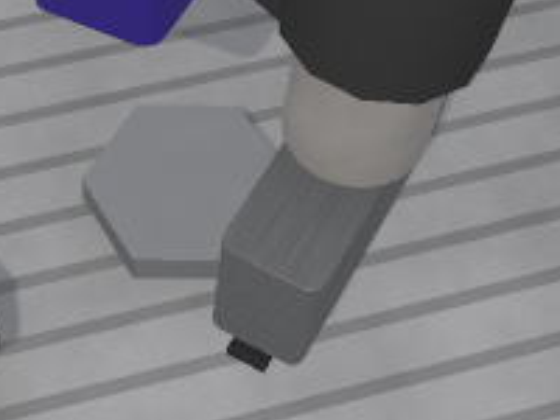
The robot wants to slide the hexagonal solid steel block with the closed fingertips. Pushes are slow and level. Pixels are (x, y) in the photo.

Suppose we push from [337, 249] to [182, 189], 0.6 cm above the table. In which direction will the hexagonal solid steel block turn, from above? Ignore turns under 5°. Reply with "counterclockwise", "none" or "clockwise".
none
